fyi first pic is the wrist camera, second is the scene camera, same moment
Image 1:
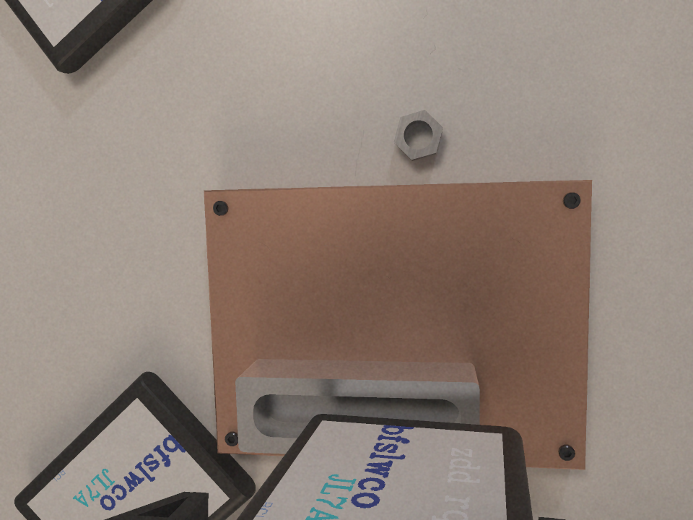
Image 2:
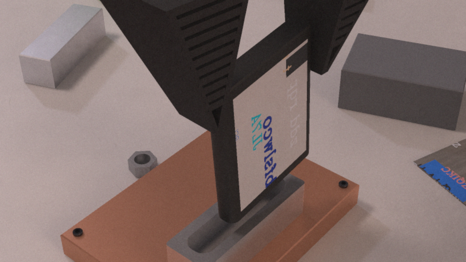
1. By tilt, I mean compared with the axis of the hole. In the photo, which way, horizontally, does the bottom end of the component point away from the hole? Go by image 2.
Right

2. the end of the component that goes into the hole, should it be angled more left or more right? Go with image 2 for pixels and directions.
left

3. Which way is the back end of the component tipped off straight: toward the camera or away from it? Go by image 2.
The back end is tipped toward the camera.

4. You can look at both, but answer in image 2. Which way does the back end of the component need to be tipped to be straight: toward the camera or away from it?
The back end needs to be tipped away from the camera.

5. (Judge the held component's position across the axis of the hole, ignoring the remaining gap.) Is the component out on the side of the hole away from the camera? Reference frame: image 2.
Yes

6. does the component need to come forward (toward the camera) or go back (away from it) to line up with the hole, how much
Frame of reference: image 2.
forward, 11.2 mm

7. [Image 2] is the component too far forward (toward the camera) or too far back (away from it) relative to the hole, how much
too far back, 11.2 mm

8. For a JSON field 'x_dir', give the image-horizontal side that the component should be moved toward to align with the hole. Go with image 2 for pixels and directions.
left

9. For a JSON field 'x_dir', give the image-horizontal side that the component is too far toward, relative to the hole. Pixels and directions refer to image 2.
right

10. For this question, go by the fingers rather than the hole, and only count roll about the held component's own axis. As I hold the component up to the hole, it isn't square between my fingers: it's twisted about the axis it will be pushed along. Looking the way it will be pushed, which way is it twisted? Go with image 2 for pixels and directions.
Counterclockwise
